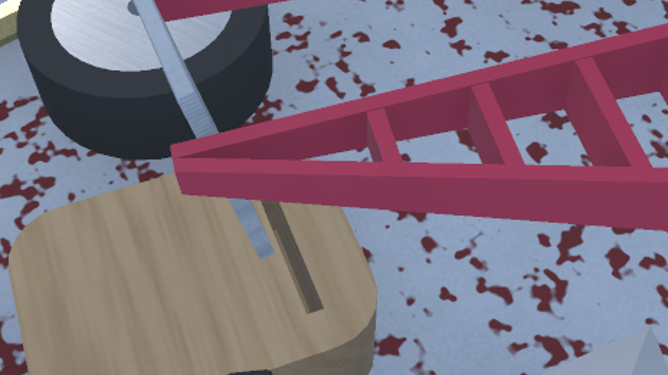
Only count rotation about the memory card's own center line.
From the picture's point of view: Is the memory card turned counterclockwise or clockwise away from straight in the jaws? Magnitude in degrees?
counterclockwise, 10°
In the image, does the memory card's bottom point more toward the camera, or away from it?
away
